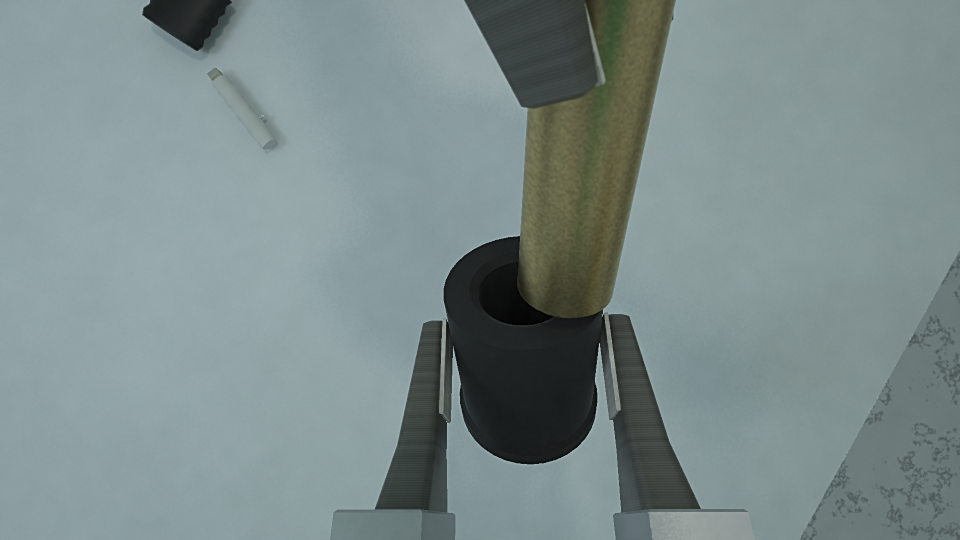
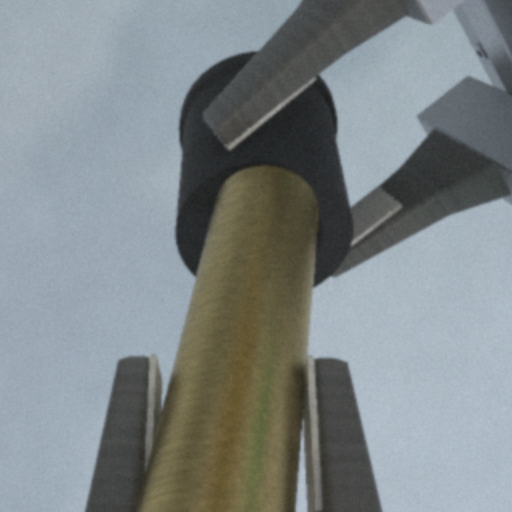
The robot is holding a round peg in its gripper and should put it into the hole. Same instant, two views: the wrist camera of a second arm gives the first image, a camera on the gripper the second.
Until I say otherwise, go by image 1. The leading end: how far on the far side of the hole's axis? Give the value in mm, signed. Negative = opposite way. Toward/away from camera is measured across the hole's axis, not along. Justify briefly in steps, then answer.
Image 1: leading end at [563, 292], hole at [522, 285]
Image 2: leading end at [267, 204], hole at [263, 236]
Let g be the gap along the axis, d the offset away from image 1's camera, and s the offset to the right in image 1
s ≈ 9.9 mm
In image 1 it looks -2.0 mm out along the axis: 0.71 g + 0.7 d - 0.04 s = -2.0
In image 2 it looks 1.3 mm across the axis (right is positive): -0.89 d - 0.45 s = 1.3
Solving: g = 4.1 mm, d = -6.5 mm
Final answer: -6.5

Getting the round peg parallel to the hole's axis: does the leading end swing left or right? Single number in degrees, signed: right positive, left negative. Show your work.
Leading end at [563, 292]
50 mm back along its center line: [593, 66]
If it were straight, that would be at [571, 76]
The difference has a component of 24.9 px right
At about 6.11 px/mm, that's 24.9 / 6.11 = 4.1 mm
Its rear end leans asin(4.1 / 50) = 5° that way, so its leading end points left
Final answer: 5

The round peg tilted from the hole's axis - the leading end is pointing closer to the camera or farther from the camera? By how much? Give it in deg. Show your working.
Leading end at [563, 292]
50 mm back along its center line: [593, 66]
If it were straight, that would be at [571, 76]
The difference has a component of 11.8 px farther from the camera
At about 2.26 px/mm, that's 11.8 / 2.26 = 5.2 mm
Its rear end leans asin(5.2 / 50) = 6° that way, so its leading end points closer to the camera
Final answer: closer, 6°

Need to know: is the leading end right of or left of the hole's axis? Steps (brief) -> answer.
Leading end at [563, 292], hole at [522, 285]
Gap along the axis ≈ 4.0 mm
Pushed straight in, it lands at [563, 304]
Its miss has a component of 40.4 px right
Scale that way ≈ 4.11 px/mm
Offset = 40.4 / 4.11 = 9.8 mm
Final answer: right

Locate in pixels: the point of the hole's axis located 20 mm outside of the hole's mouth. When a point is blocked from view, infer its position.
[519, 221]

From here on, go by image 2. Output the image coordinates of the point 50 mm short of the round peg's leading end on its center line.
[238, 373]

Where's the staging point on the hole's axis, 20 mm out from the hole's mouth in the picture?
[266, 294]

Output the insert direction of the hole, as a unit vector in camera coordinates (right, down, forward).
[0.08, -0.65, 0.76]

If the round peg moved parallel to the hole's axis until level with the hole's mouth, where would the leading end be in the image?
[266, 194]
